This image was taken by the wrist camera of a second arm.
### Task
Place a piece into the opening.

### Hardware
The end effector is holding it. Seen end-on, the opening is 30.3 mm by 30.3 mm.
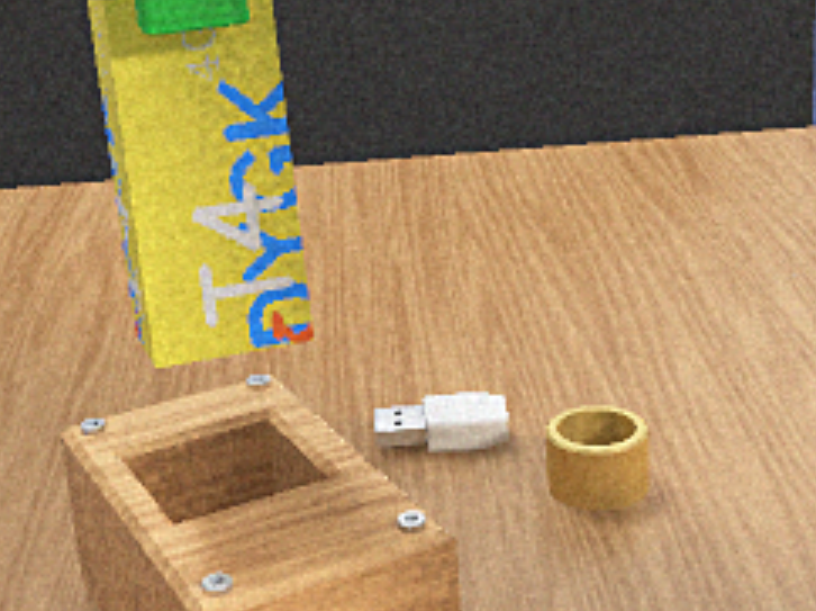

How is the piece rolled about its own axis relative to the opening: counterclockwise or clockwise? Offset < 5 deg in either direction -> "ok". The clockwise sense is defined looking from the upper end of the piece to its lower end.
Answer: Clockwise
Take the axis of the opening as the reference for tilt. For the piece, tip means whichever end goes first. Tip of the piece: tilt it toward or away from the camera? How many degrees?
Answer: Away, 9.6°
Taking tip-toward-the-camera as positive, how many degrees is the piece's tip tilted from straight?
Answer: 9.6 degrees
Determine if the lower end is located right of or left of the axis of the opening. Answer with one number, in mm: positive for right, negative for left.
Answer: 2
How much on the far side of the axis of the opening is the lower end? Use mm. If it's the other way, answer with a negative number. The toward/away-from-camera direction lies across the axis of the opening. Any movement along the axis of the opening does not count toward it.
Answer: -8
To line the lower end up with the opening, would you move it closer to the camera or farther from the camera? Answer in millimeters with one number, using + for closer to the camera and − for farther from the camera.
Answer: -8
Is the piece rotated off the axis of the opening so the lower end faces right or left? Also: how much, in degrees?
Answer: Right, 1.2 deg
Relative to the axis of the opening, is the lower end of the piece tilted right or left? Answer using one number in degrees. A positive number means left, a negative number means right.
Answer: -1.2
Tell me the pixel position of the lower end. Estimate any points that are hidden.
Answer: [222, 337]
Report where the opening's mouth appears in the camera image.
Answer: [223, 462]
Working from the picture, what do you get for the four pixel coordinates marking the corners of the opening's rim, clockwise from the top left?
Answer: [120, 452], [266, 411], [331, 472], [174, 519]
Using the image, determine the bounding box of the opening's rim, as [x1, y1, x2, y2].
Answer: [120, 411, 331, 519]
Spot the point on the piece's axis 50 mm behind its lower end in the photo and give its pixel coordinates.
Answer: [183, 54]
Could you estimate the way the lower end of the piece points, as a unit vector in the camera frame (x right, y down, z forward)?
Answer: [0.11, 0.98, 0.18]
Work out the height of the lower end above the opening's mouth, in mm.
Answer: 28 mm
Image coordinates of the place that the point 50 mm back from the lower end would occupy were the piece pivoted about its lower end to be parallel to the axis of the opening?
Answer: [190, 60]
